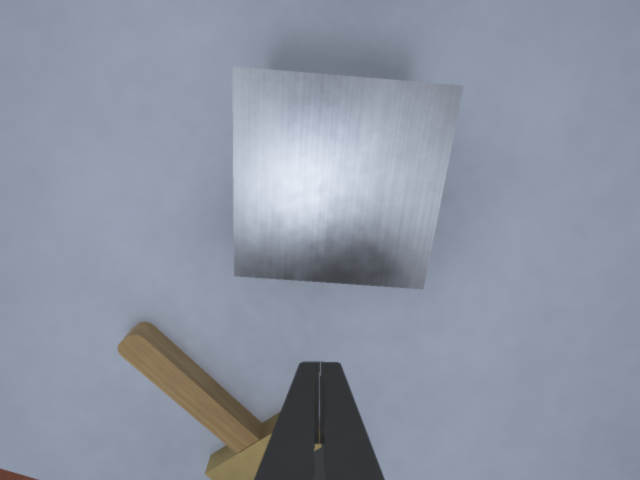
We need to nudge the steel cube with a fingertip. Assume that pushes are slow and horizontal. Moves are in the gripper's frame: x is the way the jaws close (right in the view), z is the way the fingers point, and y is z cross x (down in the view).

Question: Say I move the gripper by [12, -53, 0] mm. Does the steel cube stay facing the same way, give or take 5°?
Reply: No.

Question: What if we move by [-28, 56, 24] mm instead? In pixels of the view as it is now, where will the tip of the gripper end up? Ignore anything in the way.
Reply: [264, 423]

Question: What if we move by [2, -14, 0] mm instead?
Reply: [324, 334]
